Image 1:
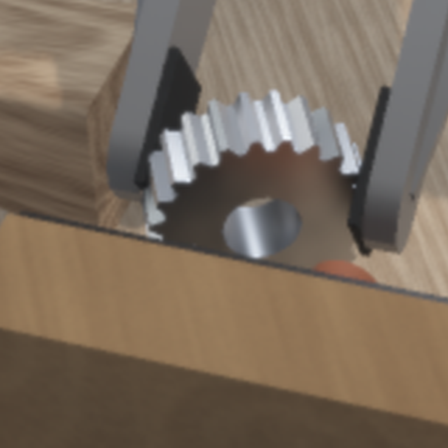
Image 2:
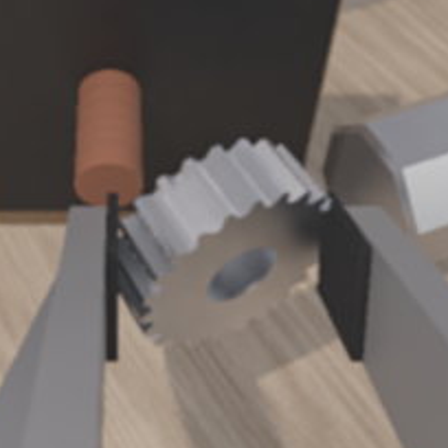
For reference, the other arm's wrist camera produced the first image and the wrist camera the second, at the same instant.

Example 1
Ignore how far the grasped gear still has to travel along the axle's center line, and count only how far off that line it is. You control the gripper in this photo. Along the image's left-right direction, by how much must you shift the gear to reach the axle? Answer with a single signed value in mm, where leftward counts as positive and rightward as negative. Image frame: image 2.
+14.0 mm
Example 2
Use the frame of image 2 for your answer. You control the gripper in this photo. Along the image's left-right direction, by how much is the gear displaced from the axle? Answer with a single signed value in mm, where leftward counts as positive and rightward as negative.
-14.0 mm
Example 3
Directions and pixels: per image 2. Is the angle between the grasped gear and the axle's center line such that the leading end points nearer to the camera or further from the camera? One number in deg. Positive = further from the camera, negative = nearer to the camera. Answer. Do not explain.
-2
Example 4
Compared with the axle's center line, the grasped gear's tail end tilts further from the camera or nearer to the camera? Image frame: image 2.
Further
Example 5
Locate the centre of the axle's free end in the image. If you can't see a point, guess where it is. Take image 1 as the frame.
(344, 287)
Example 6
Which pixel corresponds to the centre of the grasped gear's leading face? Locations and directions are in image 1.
(262, 227)
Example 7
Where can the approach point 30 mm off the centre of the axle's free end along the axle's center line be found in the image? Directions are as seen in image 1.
(398, 146)
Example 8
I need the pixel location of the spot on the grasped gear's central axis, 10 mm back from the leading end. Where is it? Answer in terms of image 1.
(250, 180)
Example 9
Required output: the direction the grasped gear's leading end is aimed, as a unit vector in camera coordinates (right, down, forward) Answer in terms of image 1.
[0.21, 0.74, -0.64]
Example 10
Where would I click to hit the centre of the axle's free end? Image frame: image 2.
(108, 186)
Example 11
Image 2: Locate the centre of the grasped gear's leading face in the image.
(203, 221)
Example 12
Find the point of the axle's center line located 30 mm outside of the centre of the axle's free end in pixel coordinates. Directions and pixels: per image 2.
(107, 362)
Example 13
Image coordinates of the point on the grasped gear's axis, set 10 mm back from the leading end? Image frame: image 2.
(240, 272)
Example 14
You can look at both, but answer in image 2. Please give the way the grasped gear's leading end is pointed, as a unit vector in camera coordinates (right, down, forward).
[-0.45, -0.66, 0.61]
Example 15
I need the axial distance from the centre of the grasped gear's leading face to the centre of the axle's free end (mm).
7.4
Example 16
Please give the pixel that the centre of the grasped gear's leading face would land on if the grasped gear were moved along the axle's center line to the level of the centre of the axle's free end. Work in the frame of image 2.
(200, 183)
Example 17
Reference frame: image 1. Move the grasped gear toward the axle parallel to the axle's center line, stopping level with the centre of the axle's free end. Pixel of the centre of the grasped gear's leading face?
(246, 264)
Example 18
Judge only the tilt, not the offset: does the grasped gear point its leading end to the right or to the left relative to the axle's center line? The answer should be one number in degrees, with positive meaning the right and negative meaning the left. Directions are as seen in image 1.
26
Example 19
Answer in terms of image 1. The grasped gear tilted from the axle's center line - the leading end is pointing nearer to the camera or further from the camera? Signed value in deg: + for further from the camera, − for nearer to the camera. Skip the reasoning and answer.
-9
